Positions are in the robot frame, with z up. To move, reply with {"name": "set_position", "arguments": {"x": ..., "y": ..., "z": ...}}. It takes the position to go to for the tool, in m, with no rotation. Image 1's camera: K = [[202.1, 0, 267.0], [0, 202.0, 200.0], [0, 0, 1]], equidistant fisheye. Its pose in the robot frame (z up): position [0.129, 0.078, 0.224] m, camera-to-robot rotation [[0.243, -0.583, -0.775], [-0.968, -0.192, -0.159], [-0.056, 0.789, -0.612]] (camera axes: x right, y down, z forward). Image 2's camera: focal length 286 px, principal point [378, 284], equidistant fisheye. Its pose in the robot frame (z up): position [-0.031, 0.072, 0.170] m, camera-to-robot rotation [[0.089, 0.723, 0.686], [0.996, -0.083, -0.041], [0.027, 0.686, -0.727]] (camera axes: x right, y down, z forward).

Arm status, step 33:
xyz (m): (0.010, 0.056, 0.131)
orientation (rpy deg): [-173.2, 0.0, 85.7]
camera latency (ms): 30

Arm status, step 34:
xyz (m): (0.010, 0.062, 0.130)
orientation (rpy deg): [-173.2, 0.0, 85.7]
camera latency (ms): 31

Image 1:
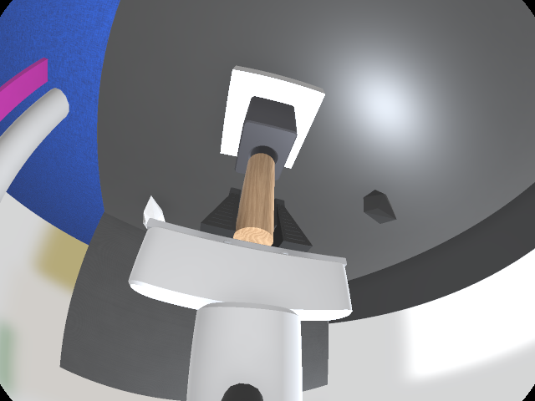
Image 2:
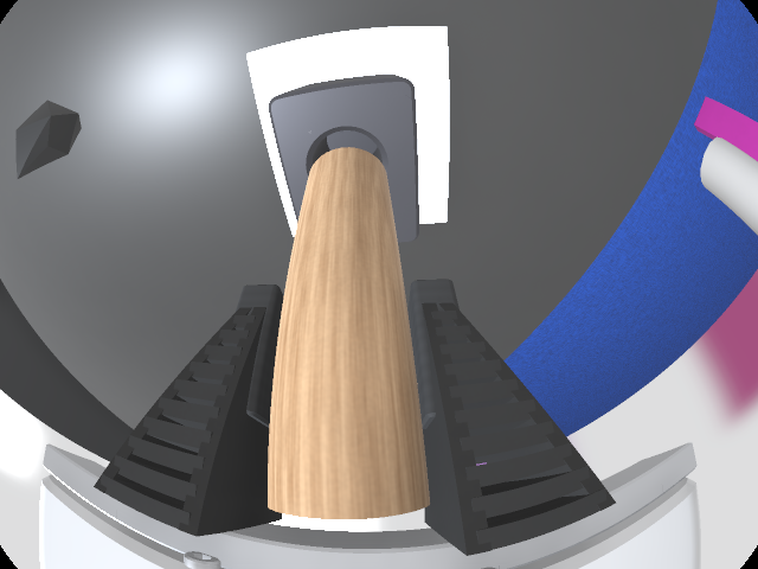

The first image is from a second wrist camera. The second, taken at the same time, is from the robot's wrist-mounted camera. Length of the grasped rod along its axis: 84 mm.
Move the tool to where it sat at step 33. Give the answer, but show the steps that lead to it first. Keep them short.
Now at (0.010, 0.062, 0.130)
Move by (0.000, -0.006, 0.001)
x: 0.010 + 0.000 = 0.010
y: 0.062 - 0.006 = 0.056
z: 0.130 + 0.001 = 0.131
=> {"name": "set_position", "arguments": {"x": 0.010, "y": 0.056, "z": 0.131}}
